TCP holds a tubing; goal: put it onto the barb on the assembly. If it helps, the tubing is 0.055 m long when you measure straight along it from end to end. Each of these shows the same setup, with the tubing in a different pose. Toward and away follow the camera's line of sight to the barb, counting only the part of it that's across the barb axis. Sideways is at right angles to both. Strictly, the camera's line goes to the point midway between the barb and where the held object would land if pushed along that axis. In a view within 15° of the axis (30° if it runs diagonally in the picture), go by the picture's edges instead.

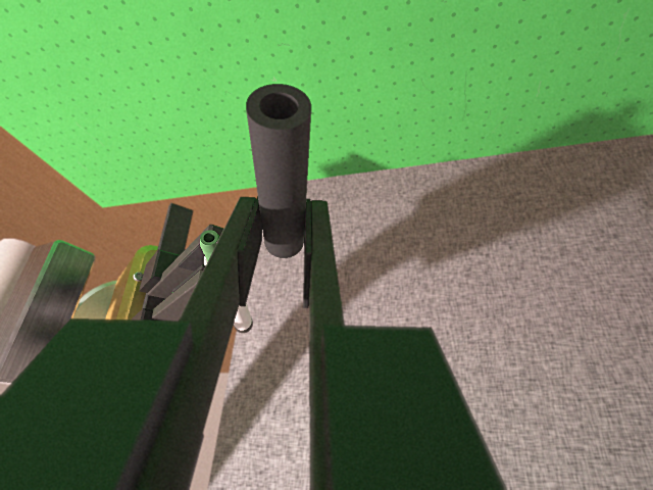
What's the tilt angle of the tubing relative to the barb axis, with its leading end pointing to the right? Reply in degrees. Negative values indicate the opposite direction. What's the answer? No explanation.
0.0
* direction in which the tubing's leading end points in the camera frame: [-0.08, 0.48, 0.88]

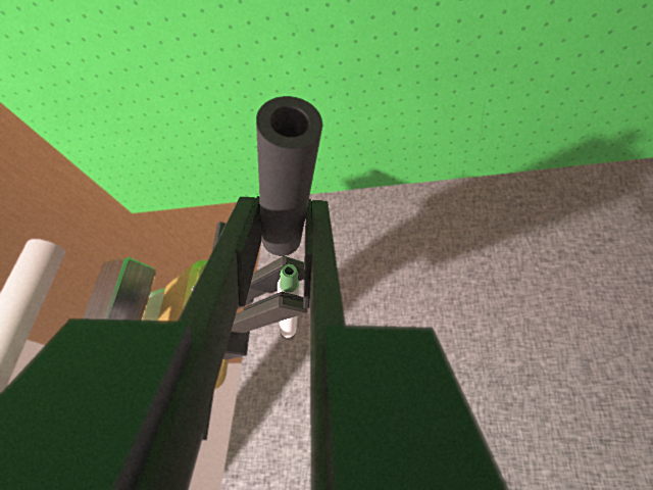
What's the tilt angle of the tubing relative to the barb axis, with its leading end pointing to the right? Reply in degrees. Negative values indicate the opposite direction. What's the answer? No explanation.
-2.3
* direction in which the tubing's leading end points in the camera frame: [-0.14, 0.39, 0.91]

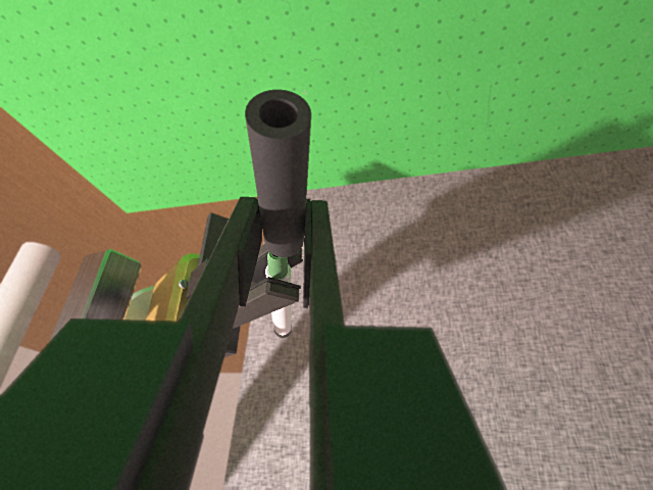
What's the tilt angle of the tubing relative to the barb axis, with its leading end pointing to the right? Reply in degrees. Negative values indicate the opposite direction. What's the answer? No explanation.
0.2
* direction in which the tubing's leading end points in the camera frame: [-0.08, 0.43, 0.90]

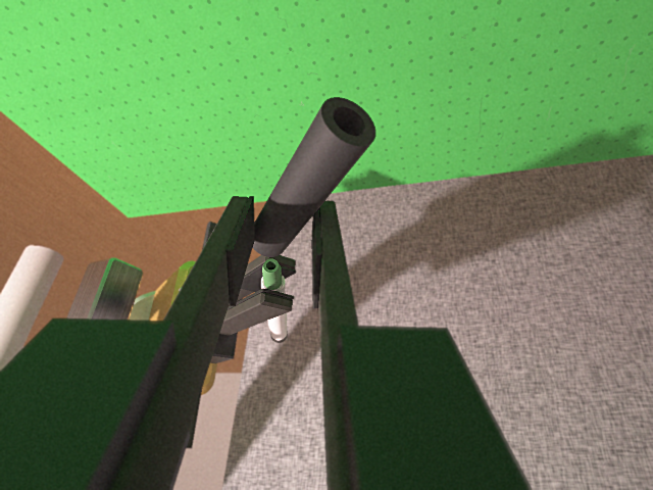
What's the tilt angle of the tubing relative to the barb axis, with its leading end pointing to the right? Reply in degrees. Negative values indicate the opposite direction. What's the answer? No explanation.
-20.6
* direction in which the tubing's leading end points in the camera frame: [-0.43, 0.43, 0.79]

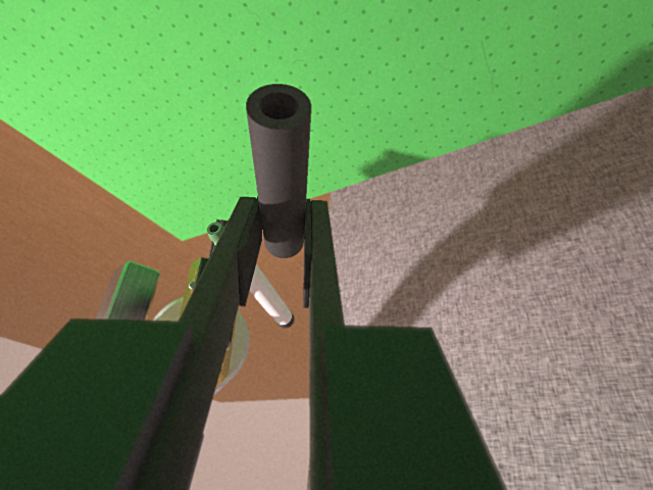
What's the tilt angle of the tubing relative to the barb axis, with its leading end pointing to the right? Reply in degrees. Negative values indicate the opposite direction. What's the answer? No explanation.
-10.8
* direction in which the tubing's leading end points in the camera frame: [-0.08, 0.48, 0.88]

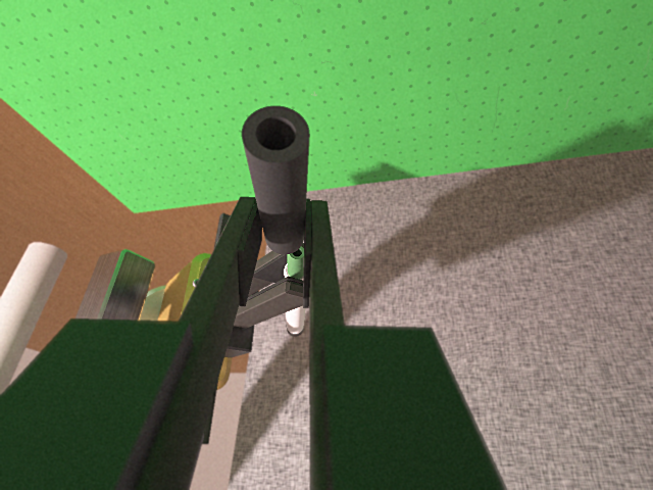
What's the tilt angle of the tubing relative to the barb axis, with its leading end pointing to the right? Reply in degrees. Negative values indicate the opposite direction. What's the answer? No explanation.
0.7
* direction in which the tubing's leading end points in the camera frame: [-0.08, 0.33, 0.94]

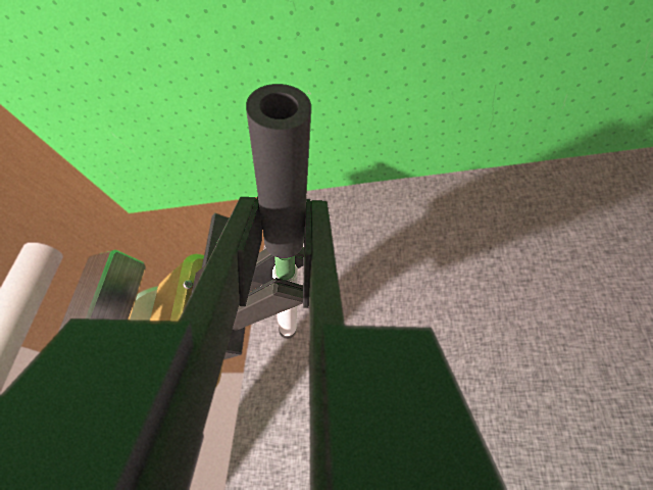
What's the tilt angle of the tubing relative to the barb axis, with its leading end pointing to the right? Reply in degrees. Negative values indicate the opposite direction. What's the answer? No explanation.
0.0
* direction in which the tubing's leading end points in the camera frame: [-0.08, 0.48, 0.88]

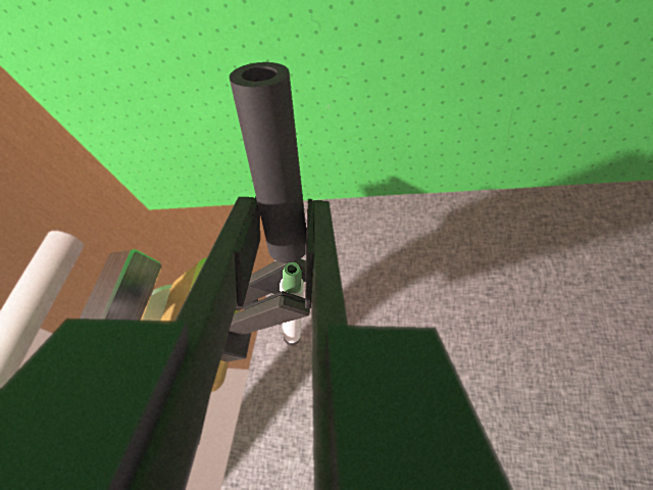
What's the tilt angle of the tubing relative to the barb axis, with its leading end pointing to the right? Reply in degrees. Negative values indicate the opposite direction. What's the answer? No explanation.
5.9
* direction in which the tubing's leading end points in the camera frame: [0.04, 0.68, 0.73]
